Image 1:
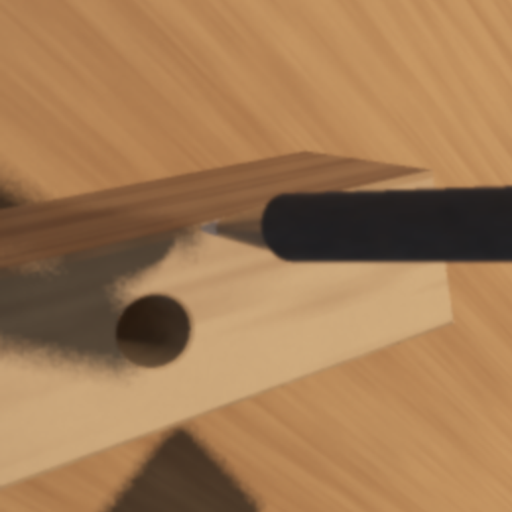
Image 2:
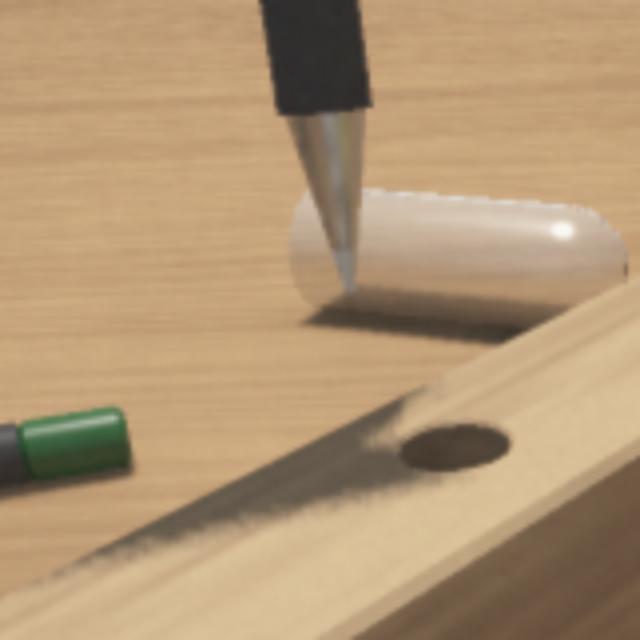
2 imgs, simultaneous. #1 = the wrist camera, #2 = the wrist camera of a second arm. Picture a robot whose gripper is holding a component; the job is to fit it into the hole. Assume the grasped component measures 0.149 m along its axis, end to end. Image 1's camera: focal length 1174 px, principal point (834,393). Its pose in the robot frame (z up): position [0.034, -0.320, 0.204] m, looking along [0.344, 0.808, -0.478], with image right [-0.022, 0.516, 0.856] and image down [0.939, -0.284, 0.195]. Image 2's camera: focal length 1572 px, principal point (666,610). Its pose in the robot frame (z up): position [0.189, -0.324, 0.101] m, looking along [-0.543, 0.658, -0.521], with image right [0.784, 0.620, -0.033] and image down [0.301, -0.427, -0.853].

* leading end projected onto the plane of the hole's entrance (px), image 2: (365,395)

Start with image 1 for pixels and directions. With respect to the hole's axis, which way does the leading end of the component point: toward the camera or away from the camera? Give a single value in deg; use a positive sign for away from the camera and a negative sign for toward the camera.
-2

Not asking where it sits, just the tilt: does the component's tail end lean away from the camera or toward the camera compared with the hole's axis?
away
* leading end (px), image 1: (203,228)
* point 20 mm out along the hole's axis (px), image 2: (431,240)
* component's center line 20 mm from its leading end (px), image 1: (305,227)

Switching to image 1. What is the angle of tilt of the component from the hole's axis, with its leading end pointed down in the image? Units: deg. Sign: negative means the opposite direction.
9

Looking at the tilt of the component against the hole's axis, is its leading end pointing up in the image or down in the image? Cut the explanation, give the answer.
down

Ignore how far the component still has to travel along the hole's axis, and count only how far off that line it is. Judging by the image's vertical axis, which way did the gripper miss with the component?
Up

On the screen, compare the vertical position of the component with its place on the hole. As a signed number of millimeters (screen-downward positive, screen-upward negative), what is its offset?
-15.8 mm
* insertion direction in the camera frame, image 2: [0.03, 0.85, 0.52]
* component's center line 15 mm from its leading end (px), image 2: (328,135)
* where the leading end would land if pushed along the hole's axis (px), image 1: (157,219)
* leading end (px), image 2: (350,292)
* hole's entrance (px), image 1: (155,331)
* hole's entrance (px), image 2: (454,444)

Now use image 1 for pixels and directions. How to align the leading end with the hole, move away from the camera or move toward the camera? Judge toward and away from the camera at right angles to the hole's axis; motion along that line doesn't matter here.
away
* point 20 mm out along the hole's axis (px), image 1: (240,356)

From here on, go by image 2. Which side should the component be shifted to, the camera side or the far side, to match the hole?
The camera side, 14.2 mm.

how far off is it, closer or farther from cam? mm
farther, 14.2 mm
